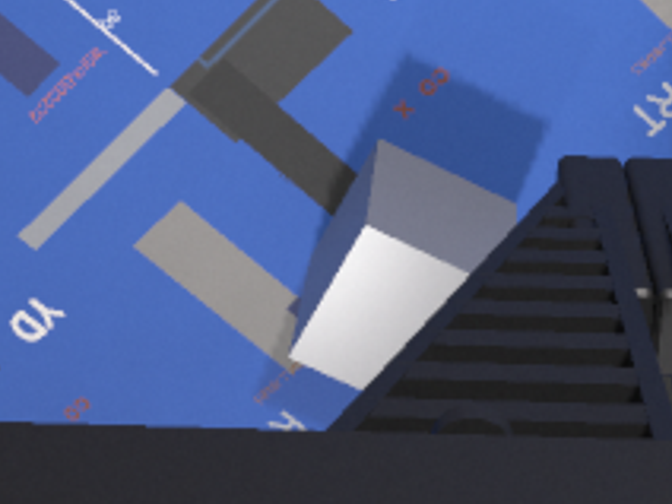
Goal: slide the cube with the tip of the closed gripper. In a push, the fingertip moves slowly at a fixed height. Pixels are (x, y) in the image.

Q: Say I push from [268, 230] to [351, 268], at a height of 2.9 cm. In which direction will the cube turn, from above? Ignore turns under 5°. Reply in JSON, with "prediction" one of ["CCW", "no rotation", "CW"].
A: {"prediction": "no rotation"}
